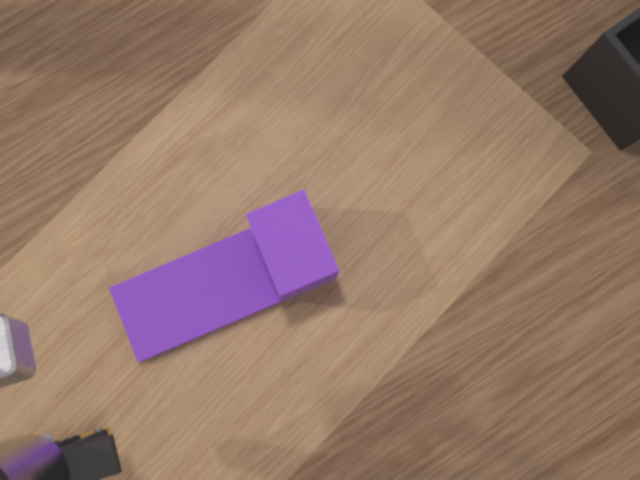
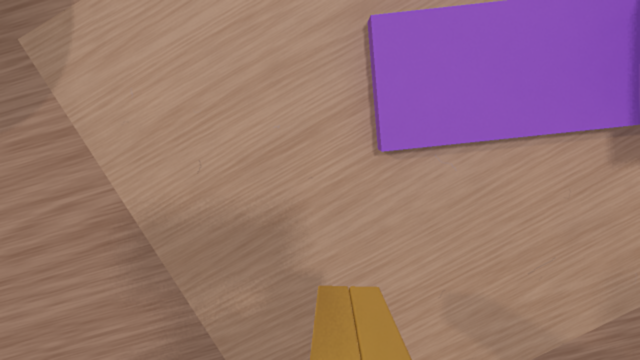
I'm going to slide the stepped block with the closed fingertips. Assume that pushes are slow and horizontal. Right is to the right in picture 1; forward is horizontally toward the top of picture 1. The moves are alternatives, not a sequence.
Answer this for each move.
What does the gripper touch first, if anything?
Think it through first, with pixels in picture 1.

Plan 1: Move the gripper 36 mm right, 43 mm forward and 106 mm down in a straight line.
Path of the gripper's tip: [97, 441] to [189, 361]
Height above the table: 78 mm to -28 mm
After 89 mm, a finger hits the table at [167, 370].
Answer: The table

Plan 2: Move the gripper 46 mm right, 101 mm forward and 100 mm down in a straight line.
Path of the gripper's tip: [97, 441] to [202, 286]
Height above the table: 78 mm to -22 mm
After 100 mm, a finger hits the stepped block at [171, 320].
Answer: The stepped block

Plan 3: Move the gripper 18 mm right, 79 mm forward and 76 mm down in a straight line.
Path of the gripper's tip: [97, 441] to [158, 314]
Height above the table: 78 mm to 2 mm
After 96 mm, a finger hits the stepped block at [153, 338].
Answer: The stepped block
